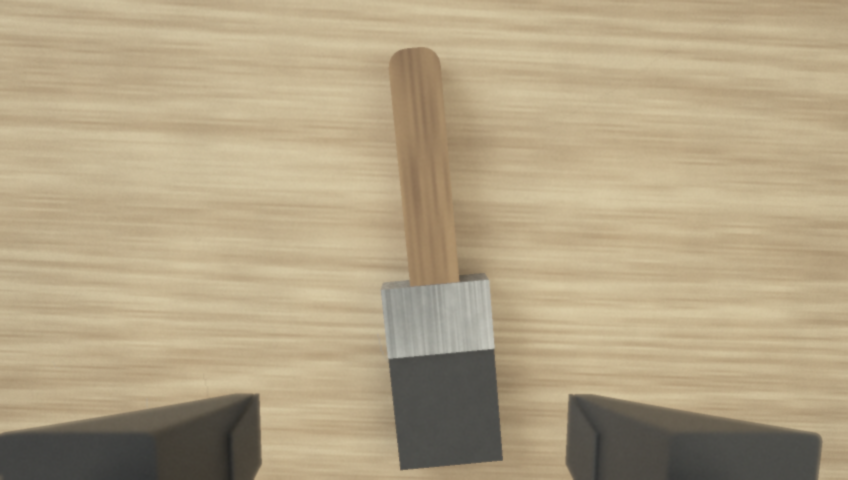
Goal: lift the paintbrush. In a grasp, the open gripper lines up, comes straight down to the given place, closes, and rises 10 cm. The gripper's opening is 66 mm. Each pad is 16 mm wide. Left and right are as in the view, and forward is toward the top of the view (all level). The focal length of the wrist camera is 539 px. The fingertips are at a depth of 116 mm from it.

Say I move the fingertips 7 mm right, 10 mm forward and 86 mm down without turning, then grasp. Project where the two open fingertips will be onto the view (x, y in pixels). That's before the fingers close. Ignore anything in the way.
[343, 291] and [521, 292]

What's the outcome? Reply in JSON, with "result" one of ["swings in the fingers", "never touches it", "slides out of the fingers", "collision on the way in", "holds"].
{"result": "holds"}
